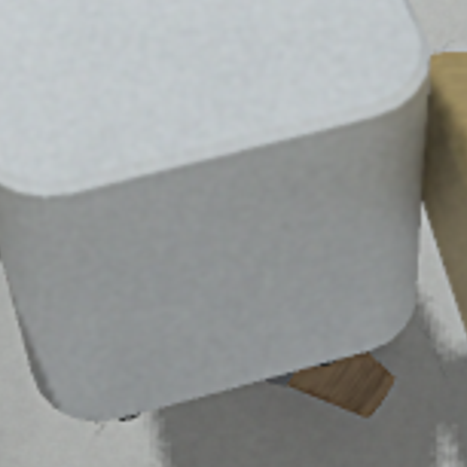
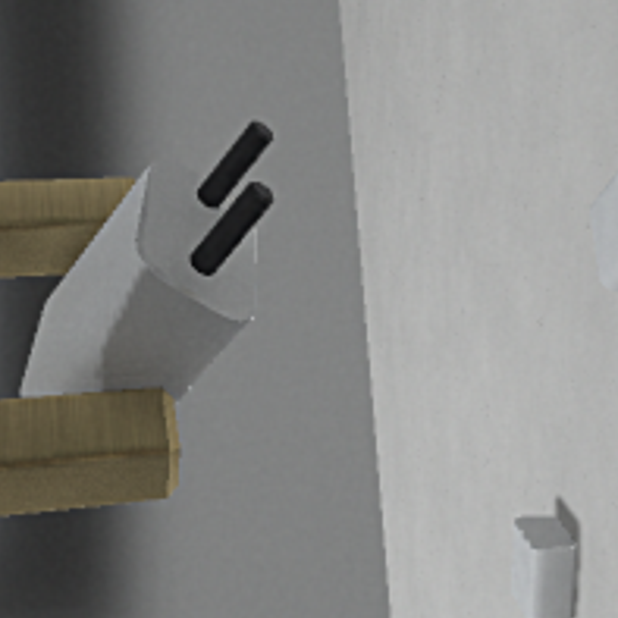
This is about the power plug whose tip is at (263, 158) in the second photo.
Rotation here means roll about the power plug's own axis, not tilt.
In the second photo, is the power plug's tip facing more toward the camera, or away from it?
Toward
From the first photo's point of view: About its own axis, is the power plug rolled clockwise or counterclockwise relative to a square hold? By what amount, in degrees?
Counterclockwise, 14.5 degrees
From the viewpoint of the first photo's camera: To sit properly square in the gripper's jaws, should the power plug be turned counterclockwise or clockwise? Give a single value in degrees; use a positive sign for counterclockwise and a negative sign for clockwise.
-14.5
